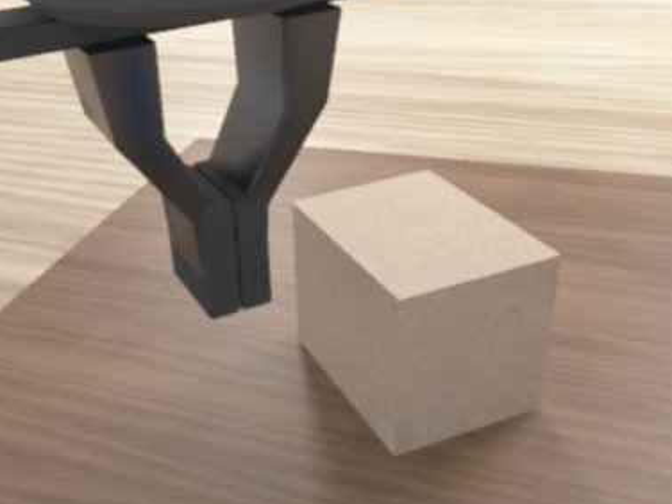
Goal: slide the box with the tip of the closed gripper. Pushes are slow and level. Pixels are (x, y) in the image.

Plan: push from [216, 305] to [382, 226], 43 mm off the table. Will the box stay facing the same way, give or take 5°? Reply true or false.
false

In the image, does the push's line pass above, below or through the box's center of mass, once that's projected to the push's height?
Above it

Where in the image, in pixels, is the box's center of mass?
[412, 301]

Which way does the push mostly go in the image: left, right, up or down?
right
